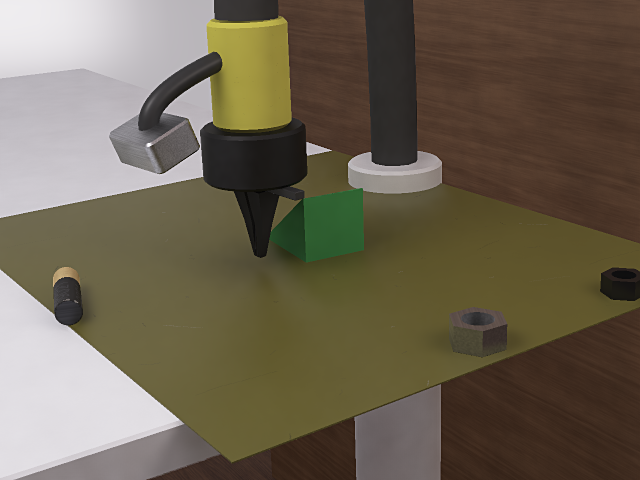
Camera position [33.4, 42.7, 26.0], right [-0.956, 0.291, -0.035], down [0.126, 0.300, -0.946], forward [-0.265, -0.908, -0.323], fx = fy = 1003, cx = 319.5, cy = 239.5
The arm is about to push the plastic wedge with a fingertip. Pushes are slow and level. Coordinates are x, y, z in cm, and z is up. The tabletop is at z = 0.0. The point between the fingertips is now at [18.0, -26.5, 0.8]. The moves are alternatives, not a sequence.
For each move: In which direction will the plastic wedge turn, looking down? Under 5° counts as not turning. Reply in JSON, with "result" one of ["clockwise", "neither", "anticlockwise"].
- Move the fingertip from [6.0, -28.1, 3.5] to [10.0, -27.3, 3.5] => {"result": "clockwise"}
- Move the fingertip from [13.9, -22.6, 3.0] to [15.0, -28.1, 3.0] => {"result": "clockwise"}
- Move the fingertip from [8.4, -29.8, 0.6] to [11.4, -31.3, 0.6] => {"result": "anticlockwise"}
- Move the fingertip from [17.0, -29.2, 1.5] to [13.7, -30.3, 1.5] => {"result": "clockwise"}
